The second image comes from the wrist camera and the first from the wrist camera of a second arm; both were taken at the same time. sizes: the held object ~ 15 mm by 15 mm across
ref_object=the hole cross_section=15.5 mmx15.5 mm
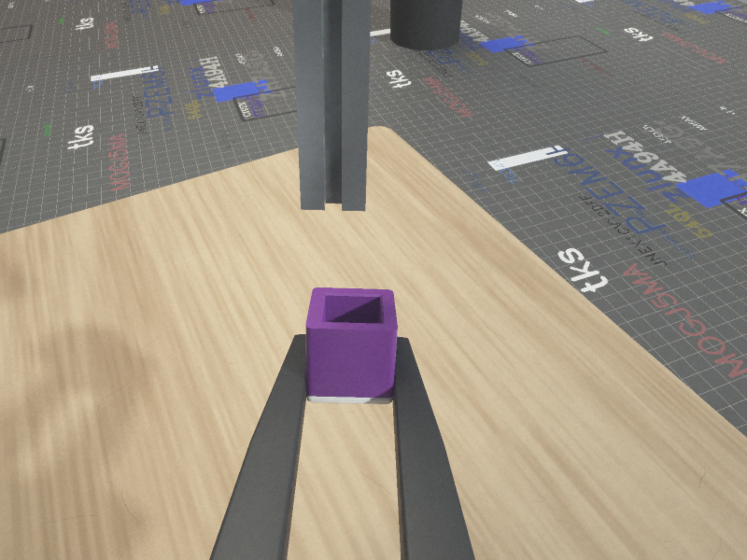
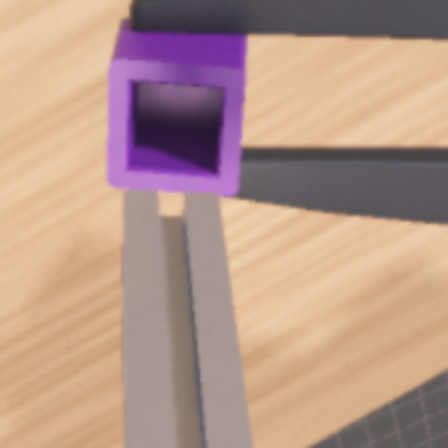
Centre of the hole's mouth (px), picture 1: (352, 307)
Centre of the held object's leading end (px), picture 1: (334, 198)
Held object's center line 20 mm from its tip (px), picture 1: (334, 114)
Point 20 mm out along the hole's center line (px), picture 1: (354, 238)
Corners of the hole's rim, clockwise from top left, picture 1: (325, 293), (380, 295), (382, 322), (321, 320)
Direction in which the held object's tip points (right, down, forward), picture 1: [-0.03, 0.86, 0.50]
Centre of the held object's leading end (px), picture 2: (168, 234)
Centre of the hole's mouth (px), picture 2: (174, 129)
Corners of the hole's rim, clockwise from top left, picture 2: (131, 82), (222, 89), (216, 175), (129, 168)
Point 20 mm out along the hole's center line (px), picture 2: (168, 177)
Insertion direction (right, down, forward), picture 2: [0.00, -0.59, 0.81]
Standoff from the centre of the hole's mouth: 30 mm
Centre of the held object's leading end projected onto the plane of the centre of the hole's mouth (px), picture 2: (178, 157)
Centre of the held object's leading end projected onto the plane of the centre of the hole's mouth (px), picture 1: (333, 308)
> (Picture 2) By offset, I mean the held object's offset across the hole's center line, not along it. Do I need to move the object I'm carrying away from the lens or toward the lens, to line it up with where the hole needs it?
I need to move it toward the lens.
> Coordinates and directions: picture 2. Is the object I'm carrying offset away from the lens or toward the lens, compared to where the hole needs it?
It's offset away from the lens.
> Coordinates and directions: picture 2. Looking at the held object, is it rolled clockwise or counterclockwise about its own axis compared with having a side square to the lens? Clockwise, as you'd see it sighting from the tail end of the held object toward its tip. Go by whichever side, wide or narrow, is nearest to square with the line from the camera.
Clockwise
